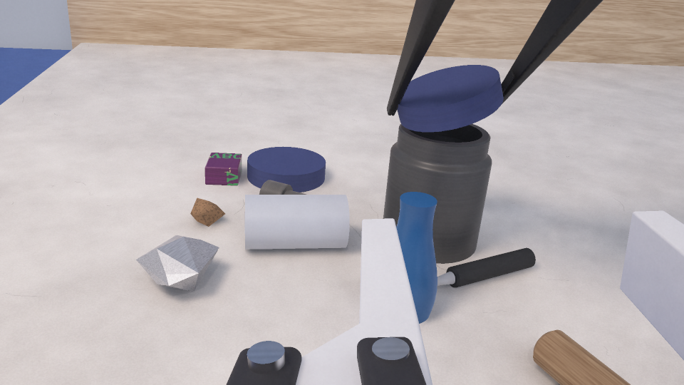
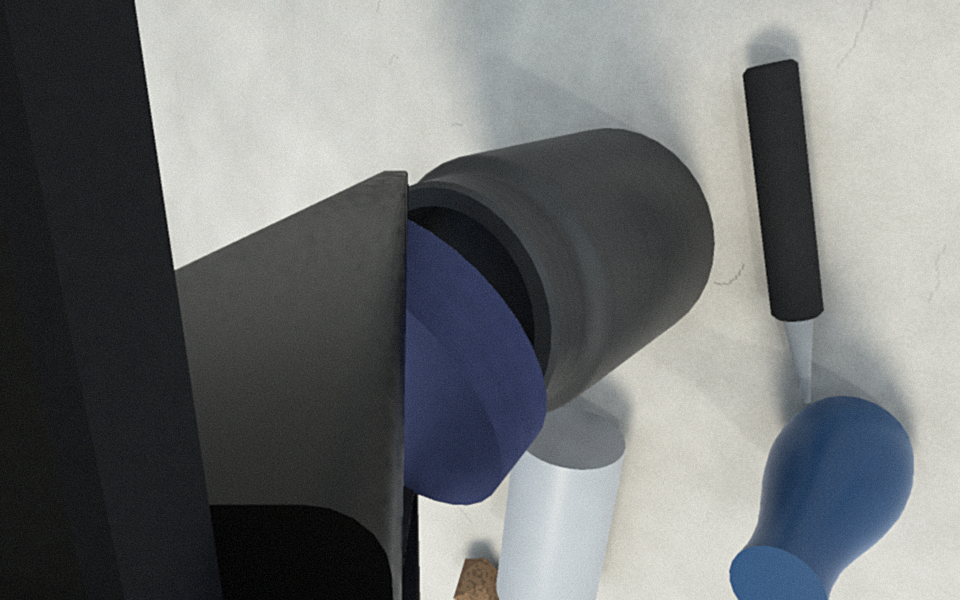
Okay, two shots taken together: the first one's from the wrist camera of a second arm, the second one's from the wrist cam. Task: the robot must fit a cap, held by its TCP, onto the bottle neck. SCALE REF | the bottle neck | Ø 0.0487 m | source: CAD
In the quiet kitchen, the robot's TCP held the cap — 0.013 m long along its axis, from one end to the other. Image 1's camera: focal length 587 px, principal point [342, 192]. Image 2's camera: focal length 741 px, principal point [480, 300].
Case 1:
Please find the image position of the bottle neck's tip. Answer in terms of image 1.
[444, 129]
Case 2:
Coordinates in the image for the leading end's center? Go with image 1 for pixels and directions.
[450, 108]
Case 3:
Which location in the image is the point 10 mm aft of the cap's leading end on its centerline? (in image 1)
[446, 90]
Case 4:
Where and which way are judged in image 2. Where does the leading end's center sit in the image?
[414, 337]
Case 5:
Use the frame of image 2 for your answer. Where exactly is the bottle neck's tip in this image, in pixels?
[445, 310]
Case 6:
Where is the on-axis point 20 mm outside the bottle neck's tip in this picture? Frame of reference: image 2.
[370, 344]
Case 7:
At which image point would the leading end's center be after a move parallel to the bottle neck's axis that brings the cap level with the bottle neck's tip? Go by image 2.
[460, 315]
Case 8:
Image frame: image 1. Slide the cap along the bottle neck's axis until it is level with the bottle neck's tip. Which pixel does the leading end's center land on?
[447, 132]
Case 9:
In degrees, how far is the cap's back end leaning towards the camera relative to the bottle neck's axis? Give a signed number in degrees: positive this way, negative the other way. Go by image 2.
-12
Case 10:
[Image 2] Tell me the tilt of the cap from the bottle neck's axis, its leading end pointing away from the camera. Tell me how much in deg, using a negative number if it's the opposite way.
-12
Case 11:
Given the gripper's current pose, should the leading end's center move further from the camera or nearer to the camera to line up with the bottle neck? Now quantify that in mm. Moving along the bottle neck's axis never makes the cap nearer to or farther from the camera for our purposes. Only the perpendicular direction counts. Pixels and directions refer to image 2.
further, 3.0 mm
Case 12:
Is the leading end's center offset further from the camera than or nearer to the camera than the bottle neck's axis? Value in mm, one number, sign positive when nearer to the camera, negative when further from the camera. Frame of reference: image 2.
3.0
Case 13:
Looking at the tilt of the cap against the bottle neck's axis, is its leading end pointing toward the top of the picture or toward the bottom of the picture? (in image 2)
up
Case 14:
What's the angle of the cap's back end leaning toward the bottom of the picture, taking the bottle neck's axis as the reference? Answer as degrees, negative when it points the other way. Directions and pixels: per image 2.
17
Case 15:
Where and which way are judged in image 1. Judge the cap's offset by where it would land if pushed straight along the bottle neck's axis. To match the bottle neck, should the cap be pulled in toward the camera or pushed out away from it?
Pushed out
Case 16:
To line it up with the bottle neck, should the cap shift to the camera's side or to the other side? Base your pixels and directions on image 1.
the other side
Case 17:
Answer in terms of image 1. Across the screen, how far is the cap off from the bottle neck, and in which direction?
1.5 mm to the right
